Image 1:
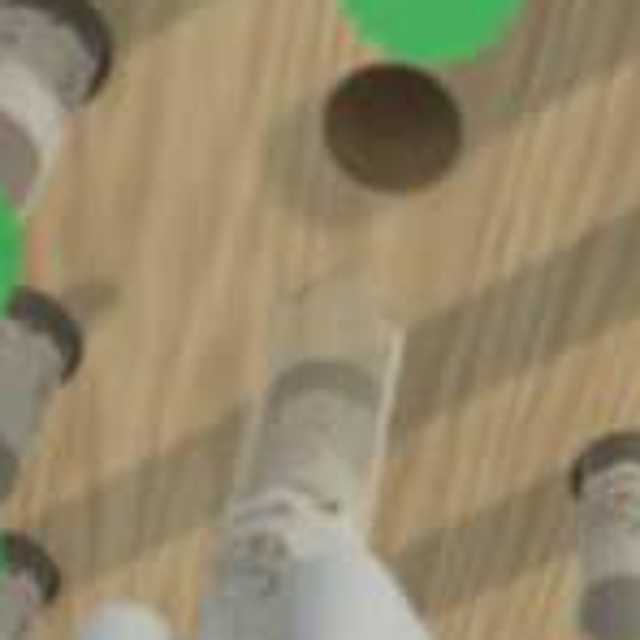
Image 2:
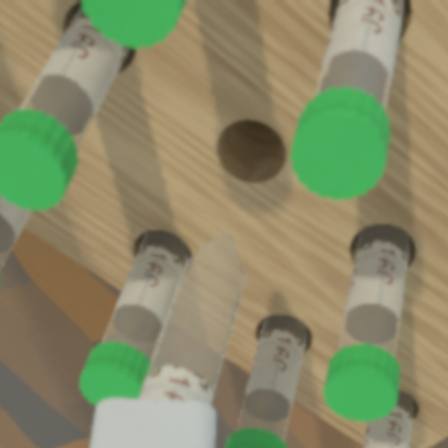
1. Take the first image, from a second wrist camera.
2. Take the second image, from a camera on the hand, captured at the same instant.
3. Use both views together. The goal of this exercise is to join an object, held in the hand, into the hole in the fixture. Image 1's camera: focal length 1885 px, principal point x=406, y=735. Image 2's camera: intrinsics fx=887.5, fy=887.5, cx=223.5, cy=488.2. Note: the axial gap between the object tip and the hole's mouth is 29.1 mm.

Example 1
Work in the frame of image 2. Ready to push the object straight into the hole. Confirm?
Yes. It's lined up and straight, so guide it straight in.
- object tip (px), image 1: x=351, y=275
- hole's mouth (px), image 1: x=392, y=129
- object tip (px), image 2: x=225, y=239
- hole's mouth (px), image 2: x=251, y=152
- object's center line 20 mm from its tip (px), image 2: x=205, y=305
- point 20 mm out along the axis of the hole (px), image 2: x=233, y=207
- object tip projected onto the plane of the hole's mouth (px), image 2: x=251, y=157
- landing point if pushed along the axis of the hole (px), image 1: x=382, y=135
